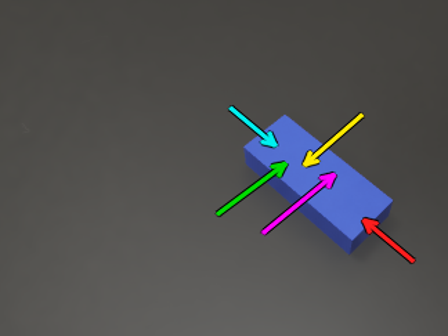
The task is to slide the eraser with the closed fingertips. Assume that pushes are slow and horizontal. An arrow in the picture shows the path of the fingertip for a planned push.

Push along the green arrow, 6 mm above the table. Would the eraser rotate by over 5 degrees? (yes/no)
yes
